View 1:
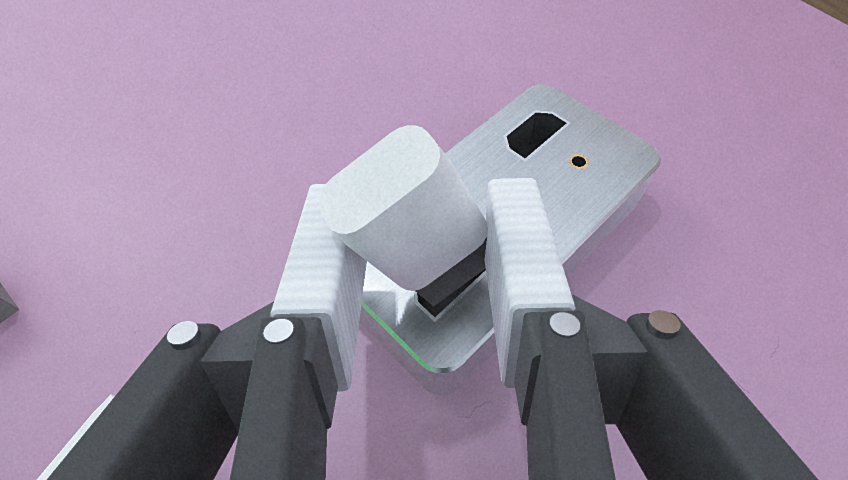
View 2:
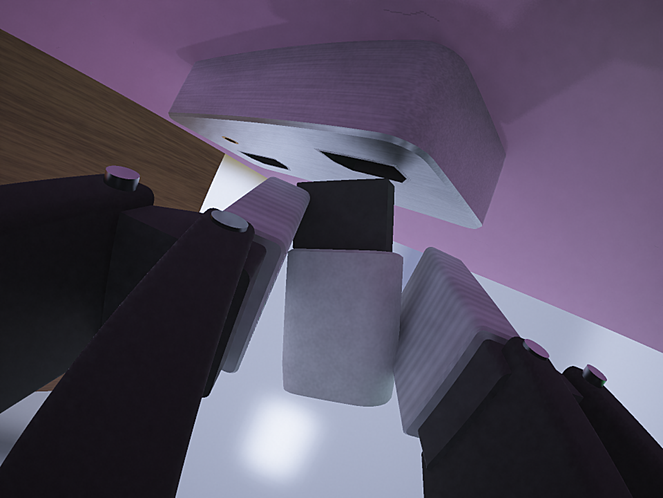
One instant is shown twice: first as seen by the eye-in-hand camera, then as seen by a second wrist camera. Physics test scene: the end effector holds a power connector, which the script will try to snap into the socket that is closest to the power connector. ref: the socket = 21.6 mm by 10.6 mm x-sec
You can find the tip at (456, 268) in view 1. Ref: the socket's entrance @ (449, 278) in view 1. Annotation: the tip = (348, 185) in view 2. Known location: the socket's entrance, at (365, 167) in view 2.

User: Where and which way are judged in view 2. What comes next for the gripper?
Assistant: Swing the power connector's tail end 20 deg to the left and 5 deg away from the viewer, pivoting on its tip. Roll it 15 deg anticlockwise, as seen from its tail end. Shift the power connector 2.0 mm to the right. Then push it straight in.
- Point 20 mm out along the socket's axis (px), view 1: (450, 240)
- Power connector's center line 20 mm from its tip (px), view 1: (429, 237)
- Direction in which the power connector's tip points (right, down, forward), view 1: [0.36, 0.40, 0.84]
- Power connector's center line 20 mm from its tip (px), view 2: (343, 273)
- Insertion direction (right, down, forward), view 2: [0.39, -0.92, 0.00]
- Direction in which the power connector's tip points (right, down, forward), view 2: [0.05, -1.00, 0.07]
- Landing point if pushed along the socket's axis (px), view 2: (357, 163)
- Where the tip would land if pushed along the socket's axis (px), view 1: (456, 277)

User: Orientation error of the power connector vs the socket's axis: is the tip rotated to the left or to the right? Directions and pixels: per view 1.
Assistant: Right

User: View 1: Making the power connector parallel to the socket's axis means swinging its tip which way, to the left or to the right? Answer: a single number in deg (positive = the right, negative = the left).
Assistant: -19
